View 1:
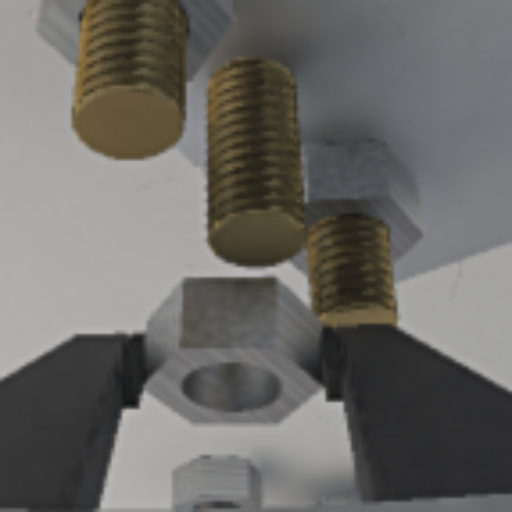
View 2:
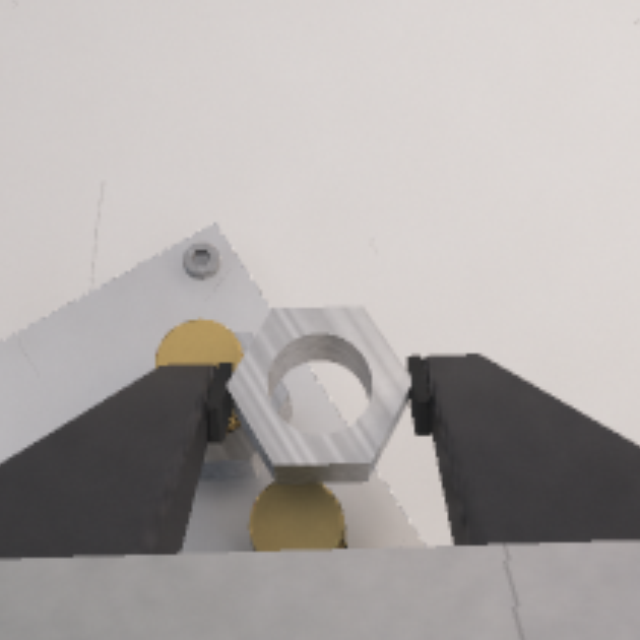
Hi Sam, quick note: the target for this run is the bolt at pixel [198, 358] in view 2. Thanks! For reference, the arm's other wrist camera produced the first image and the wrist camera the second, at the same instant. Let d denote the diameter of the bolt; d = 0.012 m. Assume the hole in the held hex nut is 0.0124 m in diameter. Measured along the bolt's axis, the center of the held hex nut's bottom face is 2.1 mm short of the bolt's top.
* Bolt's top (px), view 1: (355, 330)
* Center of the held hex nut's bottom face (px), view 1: (233, 318)
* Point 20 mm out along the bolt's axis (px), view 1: (367, 467)
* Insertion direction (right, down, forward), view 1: [-0.01, -0.79, 0.61]
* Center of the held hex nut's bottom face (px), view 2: (319, 407)
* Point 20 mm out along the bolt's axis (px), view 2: (174, 297)
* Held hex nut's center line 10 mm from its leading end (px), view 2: (319, 383)
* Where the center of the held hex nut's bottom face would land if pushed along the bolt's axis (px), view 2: (320, 412)
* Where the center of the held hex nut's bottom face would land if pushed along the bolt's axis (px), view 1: (233, 304)
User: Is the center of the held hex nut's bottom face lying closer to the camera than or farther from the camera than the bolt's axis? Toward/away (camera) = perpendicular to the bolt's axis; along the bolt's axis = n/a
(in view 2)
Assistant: Closer
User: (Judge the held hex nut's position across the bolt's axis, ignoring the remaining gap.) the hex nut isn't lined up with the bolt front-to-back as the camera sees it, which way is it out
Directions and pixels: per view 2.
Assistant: forward, toward the camera
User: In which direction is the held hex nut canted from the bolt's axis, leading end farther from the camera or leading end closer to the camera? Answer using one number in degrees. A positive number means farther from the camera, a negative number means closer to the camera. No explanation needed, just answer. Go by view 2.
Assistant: 2.4
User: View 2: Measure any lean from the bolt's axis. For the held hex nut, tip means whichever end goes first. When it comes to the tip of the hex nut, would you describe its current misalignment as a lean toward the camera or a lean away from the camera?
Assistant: Away
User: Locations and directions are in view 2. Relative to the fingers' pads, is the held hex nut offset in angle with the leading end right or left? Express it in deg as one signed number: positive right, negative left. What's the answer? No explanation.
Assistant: -2.3
